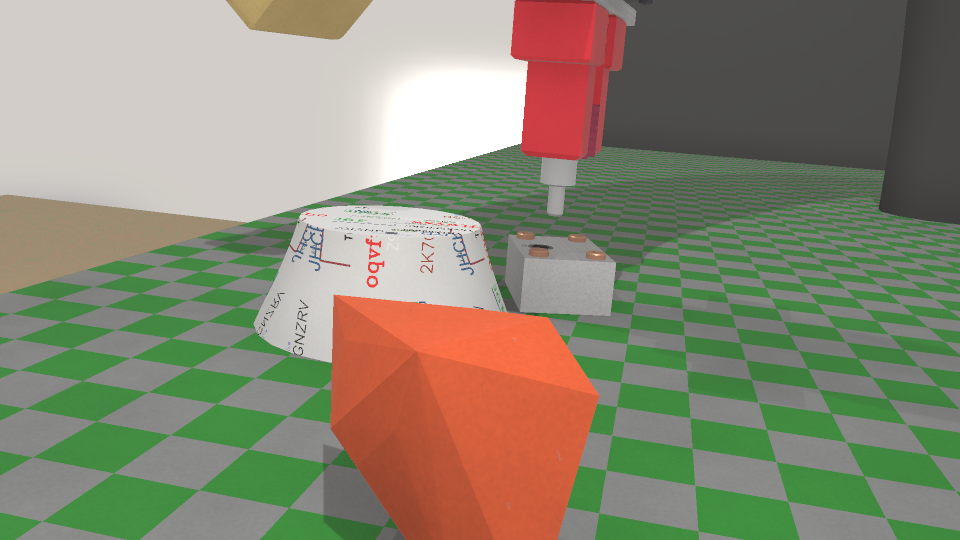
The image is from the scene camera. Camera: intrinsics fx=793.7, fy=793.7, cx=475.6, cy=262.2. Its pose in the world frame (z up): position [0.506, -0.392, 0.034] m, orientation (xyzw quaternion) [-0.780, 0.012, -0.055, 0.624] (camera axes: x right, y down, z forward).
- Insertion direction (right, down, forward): [-0.07, 0.97, 0.22]

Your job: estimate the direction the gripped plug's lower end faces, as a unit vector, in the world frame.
[0.00, 0.00, -1.00]
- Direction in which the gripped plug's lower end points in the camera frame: [-0.07, 0.97, 0.22]
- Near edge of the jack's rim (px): x=540, y=248

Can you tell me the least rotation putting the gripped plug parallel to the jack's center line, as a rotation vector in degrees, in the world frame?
[0, 0, 0]
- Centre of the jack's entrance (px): x=540, y=246

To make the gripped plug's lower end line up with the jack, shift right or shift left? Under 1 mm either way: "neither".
Left
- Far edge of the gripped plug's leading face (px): x=554, y=214

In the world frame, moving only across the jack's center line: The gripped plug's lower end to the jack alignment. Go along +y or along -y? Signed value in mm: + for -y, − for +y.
-1.9
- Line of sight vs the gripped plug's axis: 81 degrees

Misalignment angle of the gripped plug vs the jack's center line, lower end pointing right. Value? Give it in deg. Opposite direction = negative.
0
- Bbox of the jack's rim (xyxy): [532, 245, 549, 248]
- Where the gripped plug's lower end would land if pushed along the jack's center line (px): x=551, y=248
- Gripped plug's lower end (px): x=554, y=215
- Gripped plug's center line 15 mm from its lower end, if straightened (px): x=558, y=171

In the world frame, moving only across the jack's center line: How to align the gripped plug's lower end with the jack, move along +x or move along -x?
-x
